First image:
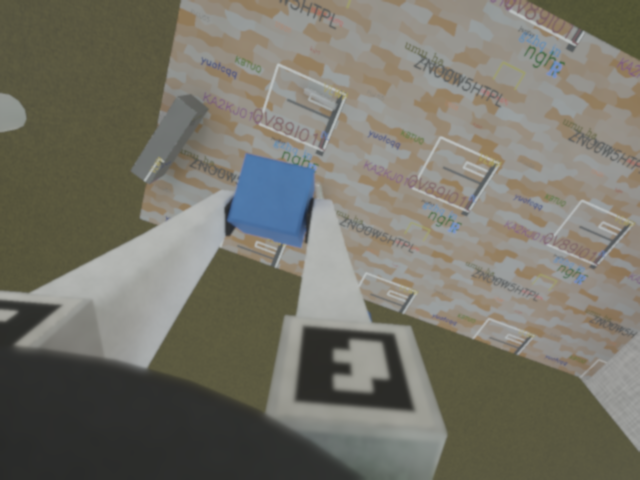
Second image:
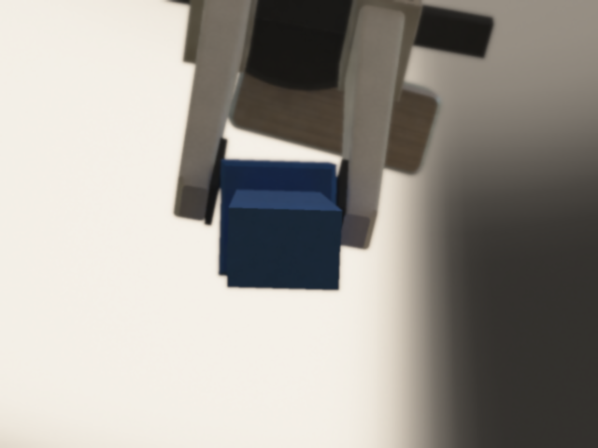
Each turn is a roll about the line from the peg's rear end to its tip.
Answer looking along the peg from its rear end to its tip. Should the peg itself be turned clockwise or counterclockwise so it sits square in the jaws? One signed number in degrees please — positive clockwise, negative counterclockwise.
-8
